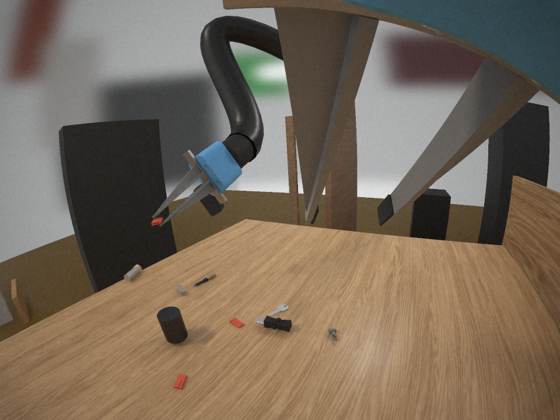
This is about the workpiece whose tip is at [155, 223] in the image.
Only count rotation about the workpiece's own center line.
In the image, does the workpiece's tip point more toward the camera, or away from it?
Toward

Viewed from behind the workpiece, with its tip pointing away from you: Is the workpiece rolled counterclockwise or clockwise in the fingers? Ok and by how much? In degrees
26.9 degrees counterclockwise
